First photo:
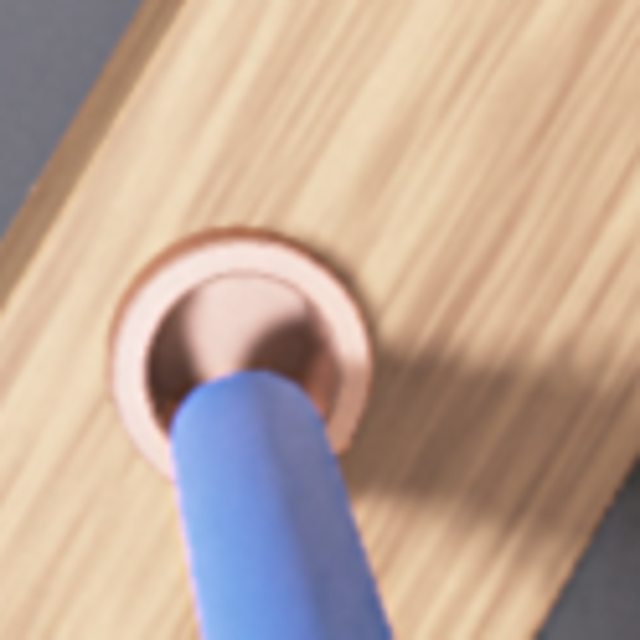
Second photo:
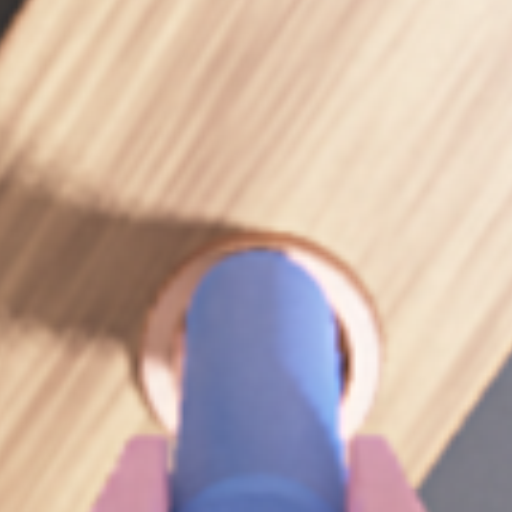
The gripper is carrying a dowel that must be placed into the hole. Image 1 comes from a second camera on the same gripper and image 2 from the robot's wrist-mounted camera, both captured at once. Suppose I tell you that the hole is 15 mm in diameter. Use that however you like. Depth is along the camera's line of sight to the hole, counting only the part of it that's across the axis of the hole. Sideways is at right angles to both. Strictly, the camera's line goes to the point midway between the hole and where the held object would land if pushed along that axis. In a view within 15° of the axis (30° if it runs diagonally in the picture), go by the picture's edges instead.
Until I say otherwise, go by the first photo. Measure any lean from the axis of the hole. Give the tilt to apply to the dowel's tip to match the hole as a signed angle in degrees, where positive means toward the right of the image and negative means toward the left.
-4°

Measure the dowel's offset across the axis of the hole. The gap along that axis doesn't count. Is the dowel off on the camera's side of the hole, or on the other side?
the other side

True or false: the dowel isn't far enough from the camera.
False

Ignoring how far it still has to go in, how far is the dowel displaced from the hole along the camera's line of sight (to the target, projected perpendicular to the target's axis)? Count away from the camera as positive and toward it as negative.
+4 mm

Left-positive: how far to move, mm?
-2 mm

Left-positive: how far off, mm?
2 mm
